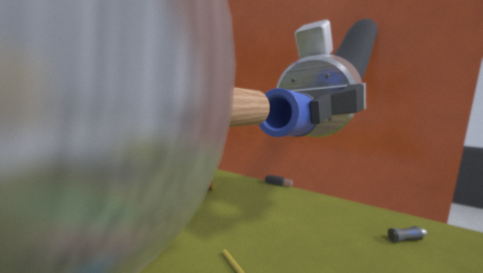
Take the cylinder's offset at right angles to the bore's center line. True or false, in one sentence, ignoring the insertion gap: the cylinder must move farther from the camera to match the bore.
False, it must not move farther from the camera.
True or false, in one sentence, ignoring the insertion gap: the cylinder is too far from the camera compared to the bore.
True, it is too far from the camera.
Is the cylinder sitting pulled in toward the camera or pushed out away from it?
Pushed out away from the camera, 2.2 mm.
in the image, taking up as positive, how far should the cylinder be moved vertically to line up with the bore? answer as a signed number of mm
-1.8 mm
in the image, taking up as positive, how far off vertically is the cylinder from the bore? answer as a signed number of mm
+1.8 mm
